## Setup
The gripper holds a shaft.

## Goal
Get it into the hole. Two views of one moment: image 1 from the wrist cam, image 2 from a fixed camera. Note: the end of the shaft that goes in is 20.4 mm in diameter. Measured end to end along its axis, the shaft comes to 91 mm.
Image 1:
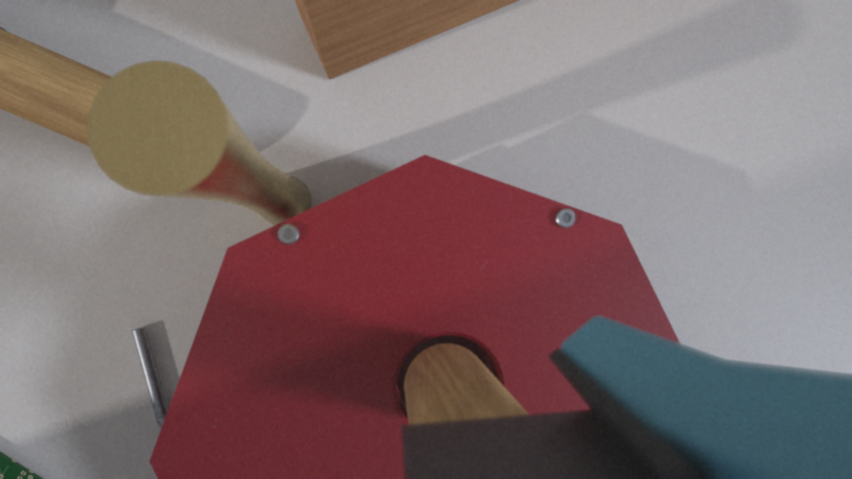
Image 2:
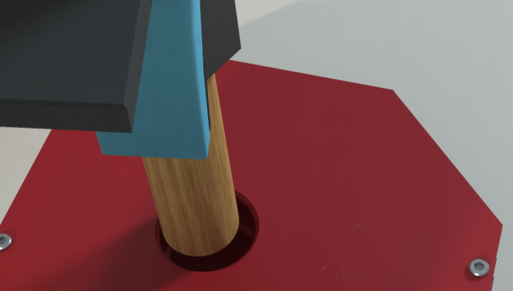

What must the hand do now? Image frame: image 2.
It's lined up and straight, so guide it straight in.
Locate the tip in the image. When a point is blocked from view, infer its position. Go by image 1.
(445, 383)
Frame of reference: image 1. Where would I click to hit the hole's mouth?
(448, 388)
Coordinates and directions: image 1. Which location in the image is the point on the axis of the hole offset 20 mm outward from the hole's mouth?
(460, 411)
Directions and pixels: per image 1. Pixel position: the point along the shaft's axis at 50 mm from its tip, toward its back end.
(481, 462)
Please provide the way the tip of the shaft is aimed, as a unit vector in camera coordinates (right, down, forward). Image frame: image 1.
[-0.07, 0.04, 1.00]
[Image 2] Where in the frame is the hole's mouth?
(206, 227)
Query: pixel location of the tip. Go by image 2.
(201, 227)
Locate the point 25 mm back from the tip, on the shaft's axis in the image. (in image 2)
(189, 171)
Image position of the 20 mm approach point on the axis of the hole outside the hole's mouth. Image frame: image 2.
(197, 183)
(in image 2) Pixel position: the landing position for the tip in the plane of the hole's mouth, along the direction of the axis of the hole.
(201, 227)
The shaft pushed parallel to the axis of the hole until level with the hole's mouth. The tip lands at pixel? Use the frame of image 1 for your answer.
(445, 383)
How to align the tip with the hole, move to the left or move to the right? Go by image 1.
right
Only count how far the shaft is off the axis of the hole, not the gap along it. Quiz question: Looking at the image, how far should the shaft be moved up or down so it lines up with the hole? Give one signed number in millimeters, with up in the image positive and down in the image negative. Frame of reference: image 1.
-1.1 mm
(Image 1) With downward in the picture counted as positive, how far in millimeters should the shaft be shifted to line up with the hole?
+1.1 mm
